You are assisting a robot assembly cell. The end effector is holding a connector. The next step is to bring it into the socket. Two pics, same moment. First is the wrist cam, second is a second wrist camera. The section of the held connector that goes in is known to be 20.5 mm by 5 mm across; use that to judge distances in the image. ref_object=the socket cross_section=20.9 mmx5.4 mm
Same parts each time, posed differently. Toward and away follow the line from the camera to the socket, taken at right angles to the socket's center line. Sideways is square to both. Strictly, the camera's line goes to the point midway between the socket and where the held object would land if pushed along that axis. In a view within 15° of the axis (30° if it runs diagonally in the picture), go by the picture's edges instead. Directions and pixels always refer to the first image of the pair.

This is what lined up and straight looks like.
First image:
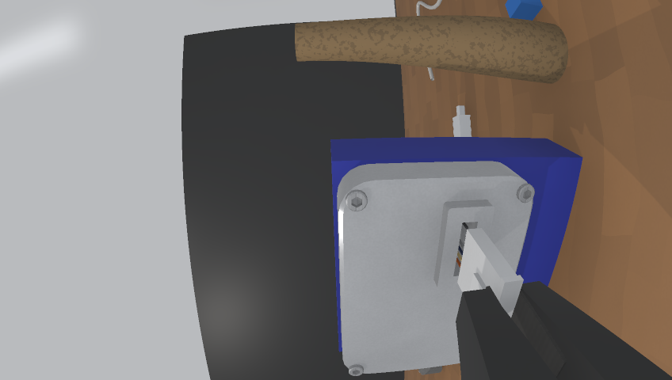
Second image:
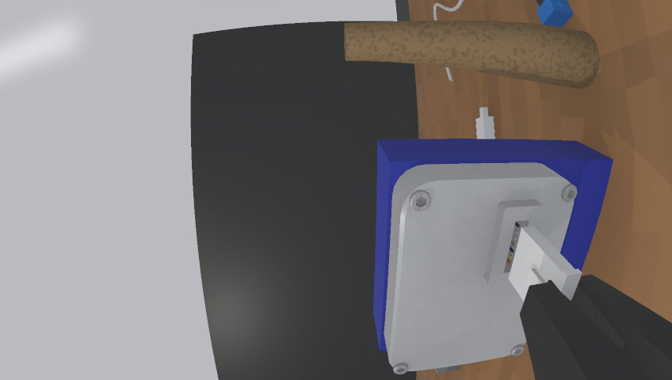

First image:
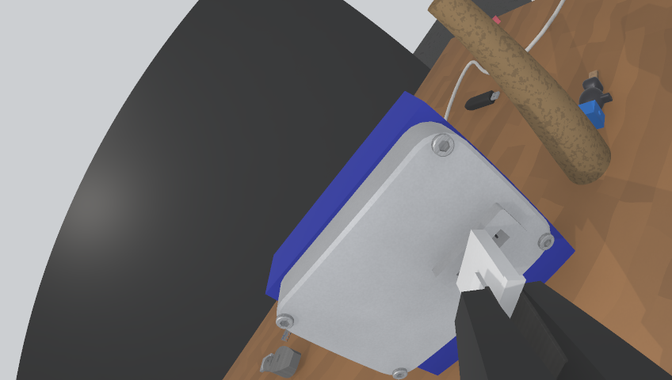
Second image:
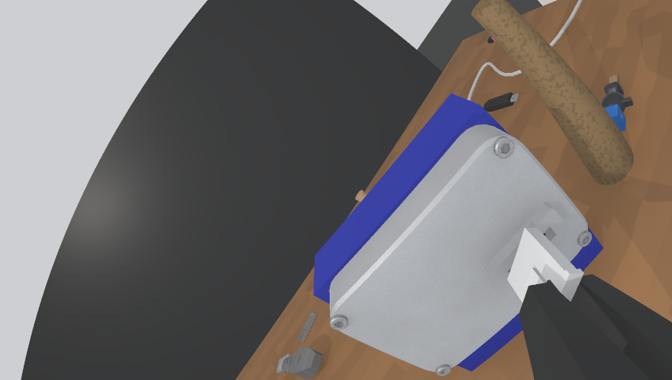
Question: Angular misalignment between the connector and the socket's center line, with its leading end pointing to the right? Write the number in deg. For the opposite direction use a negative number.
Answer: +0.6
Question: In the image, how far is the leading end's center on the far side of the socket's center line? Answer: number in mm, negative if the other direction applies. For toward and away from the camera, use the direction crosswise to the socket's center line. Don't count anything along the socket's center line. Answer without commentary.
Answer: -3.2
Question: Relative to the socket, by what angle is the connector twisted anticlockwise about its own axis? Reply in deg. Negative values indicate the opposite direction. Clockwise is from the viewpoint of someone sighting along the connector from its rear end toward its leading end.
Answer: +33.3
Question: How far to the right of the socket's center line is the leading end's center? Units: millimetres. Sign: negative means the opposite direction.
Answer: -3.8
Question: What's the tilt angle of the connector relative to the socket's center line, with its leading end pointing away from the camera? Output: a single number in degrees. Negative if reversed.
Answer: +1.7
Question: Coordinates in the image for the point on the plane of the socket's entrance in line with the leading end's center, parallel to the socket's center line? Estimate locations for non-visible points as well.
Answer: x=469, y=256
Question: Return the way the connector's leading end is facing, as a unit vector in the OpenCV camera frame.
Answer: [0.00, -0.38, 0.92]
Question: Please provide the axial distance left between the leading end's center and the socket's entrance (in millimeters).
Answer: 0.4
